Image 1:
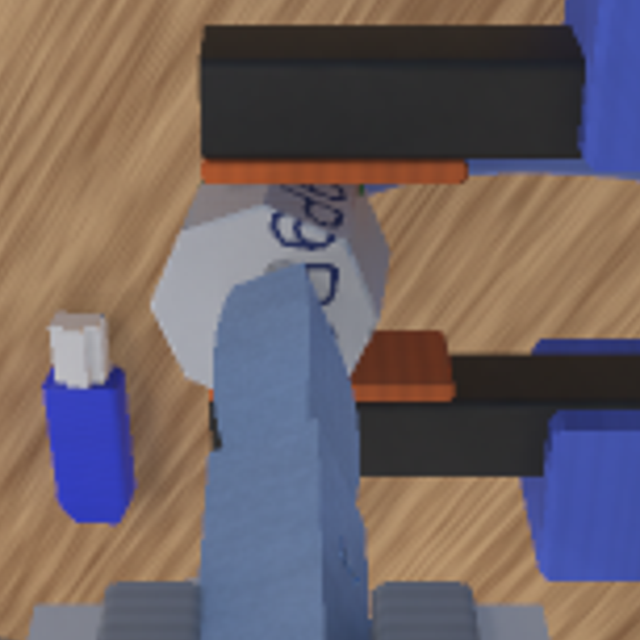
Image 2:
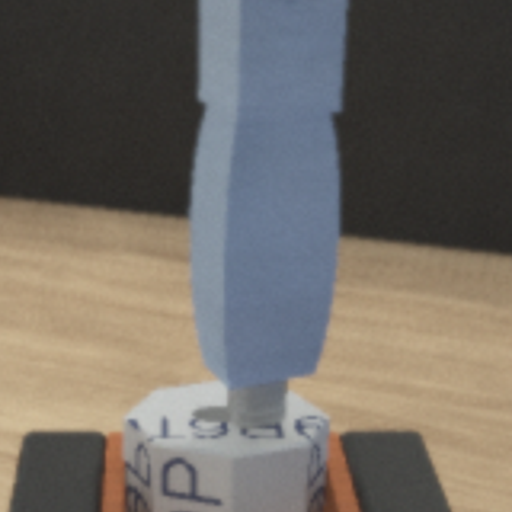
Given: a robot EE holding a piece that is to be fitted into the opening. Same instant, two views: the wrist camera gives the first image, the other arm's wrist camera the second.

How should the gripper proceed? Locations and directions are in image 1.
Swing the piece's tail end 7 degrees to the left, pivoting on its tip. Twist it 21 degrees clockwise, as seen from its tail end. Move the piece 2 mm to the left and 4 mm further from the camera. Then slide it straight in.

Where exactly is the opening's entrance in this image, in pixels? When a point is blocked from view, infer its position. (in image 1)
[265, 315]

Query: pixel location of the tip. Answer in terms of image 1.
[287, 288]

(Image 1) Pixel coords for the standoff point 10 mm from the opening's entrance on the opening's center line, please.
[251, 363]

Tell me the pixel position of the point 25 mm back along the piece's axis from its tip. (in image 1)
[287, 417]

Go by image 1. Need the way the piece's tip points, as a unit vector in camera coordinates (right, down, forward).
[0.00, -0.56, 0.83]

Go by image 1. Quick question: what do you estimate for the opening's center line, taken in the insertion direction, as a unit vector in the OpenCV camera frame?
[0.12, -0.55, 0.82]

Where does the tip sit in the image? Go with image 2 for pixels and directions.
[256, 418]

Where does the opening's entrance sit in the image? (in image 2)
[224, 414]

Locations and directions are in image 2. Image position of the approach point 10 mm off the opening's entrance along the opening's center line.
[226, 332]

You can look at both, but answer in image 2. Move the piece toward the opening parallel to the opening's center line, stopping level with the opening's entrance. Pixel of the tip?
[256, 422]

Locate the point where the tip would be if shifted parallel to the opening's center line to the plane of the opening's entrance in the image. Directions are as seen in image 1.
[288, 286]
